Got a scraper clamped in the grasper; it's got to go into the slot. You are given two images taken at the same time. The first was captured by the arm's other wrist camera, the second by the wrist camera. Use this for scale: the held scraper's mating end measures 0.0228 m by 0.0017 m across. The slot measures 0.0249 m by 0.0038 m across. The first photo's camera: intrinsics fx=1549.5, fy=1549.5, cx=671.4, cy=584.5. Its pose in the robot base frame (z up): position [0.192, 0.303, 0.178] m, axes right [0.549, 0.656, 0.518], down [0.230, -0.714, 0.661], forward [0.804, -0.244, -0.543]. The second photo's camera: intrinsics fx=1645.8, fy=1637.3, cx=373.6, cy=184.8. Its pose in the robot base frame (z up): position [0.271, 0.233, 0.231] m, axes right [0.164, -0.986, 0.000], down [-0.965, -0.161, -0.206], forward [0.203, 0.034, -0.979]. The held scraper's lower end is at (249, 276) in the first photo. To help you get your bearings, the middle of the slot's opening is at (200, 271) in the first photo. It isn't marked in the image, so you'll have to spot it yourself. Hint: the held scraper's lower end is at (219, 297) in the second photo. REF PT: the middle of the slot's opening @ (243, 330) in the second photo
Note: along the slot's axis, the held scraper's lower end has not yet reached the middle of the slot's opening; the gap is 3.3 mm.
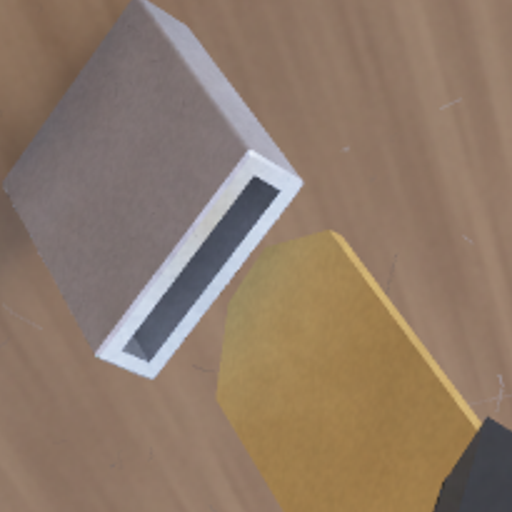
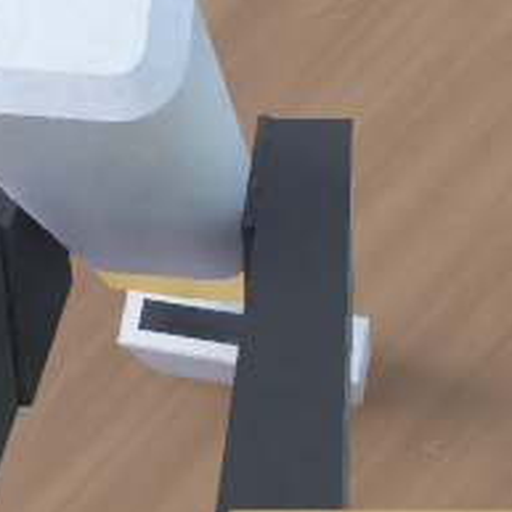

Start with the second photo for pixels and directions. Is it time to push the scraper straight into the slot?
No. Turn the scraper 5 deg clockwise, as seen from its tail end. Shift the scraper 2.6 mm right and 3.5 mm down in the image. Then guide it straight in.
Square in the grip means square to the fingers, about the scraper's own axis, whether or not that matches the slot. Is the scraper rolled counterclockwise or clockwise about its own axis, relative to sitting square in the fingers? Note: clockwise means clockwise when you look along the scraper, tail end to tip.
clockwise
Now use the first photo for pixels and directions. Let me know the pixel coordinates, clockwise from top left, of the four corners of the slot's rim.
(254, 175), (281, 190), (149, 362), (120, 350)
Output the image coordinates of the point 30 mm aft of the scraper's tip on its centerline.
(361, 444)
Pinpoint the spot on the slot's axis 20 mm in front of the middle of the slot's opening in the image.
(269, 379)
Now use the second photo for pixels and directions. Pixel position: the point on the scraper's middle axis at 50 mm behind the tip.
(166, 218)
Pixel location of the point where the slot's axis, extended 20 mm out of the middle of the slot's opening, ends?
(228, 308)
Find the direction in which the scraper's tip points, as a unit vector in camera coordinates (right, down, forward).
[0.00, 0.21, 0.98]
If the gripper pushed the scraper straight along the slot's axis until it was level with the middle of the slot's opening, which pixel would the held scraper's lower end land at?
(221, 301)
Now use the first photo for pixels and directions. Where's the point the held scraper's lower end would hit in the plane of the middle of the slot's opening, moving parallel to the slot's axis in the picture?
(238, 260)
